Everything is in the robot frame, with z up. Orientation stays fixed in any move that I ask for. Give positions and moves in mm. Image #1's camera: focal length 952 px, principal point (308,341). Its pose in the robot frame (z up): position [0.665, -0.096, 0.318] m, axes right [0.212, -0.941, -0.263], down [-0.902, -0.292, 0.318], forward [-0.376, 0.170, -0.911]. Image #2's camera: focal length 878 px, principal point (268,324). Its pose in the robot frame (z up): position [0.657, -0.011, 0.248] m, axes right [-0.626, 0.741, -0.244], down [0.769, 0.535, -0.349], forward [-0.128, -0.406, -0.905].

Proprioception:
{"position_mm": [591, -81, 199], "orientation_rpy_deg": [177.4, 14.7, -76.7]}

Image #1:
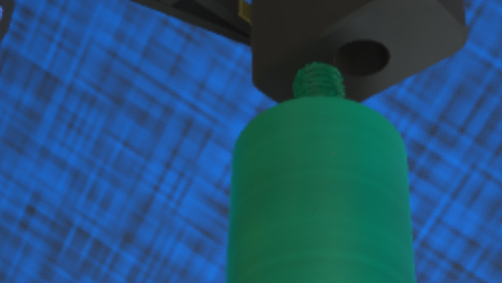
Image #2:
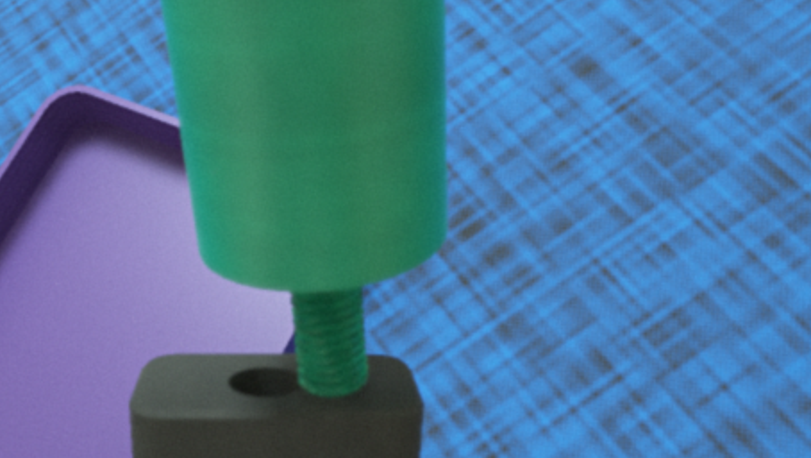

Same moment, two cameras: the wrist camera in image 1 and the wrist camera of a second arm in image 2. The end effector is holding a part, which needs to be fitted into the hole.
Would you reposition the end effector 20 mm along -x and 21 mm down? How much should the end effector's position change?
[-20, 0, -21]
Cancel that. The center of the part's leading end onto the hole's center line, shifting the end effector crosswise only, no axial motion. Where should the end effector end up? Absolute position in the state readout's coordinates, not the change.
[597, -89, 200]
